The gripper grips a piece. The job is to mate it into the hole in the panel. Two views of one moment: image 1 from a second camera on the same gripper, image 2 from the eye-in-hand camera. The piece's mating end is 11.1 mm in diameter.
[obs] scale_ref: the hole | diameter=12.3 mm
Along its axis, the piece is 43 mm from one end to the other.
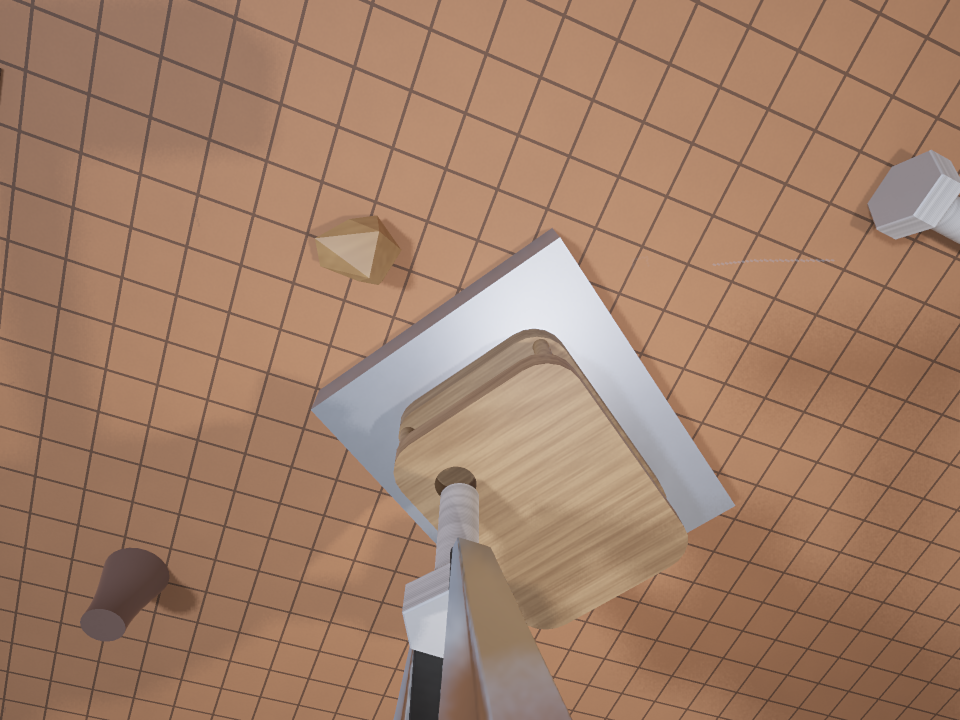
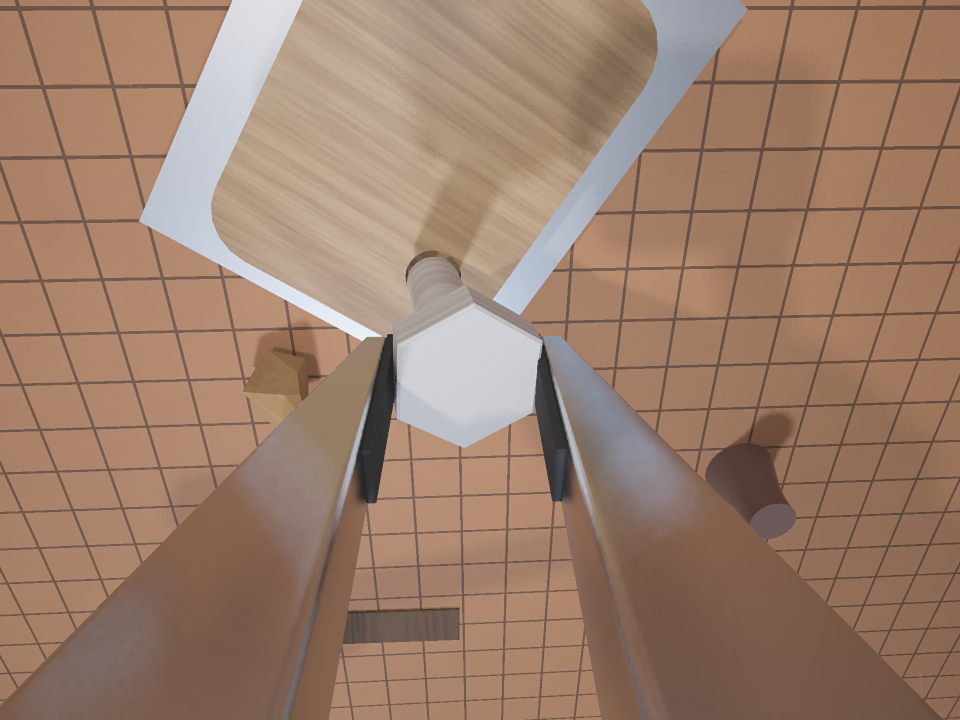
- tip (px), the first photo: (459, 497)
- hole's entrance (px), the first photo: (455, 484)
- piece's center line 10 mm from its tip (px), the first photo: (458, 523)
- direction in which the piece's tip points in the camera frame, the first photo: [0.00, -0.51, 0.86]
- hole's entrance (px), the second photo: (433, 277)
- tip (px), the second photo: (433, 282)
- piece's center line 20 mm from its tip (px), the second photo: (447, 320)
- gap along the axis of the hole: 0.60 cm
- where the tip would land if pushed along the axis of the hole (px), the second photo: (433, 272)
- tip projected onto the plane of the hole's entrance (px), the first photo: (459, 485)
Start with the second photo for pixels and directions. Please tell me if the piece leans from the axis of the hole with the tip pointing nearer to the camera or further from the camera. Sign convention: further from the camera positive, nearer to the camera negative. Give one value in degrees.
1
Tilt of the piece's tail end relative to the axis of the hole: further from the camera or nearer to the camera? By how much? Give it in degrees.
nearer, 1°
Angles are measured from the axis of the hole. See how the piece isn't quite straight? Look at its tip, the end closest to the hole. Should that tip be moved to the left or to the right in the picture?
Right
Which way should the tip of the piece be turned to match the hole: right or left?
Right
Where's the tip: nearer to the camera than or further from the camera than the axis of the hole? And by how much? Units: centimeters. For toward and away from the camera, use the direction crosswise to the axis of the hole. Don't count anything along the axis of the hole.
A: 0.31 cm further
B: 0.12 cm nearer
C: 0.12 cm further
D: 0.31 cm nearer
B
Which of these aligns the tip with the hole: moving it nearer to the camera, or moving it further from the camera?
further
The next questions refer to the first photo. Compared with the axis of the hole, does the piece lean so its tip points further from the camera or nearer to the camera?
nearer
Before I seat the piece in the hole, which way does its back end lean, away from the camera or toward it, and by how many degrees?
Away from the camera, by 8 degrees.
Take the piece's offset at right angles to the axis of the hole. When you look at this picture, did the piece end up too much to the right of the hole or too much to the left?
right
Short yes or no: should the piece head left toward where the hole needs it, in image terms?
Yes
